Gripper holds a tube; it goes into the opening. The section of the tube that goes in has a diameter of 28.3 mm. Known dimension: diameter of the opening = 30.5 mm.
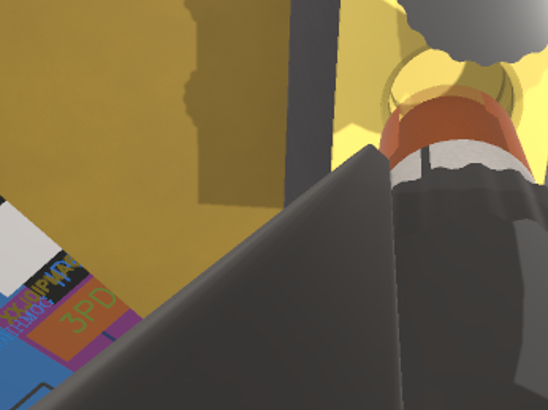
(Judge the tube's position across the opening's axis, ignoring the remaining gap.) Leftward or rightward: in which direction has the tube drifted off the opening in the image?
Leftward
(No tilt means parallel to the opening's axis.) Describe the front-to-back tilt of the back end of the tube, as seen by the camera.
Leaning toward the camera
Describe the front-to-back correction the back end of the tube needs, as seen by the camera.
Leaning away from the camera
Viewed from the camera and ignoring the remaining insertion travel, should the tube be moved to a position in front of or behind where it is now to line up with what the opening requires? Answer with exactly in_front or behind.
behind
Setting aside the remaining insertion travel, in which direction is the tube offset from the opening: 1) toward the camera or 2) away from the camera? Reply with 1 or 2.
1
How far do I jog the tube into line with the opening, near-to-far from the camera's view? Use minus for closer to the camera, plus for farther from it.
+2 mm
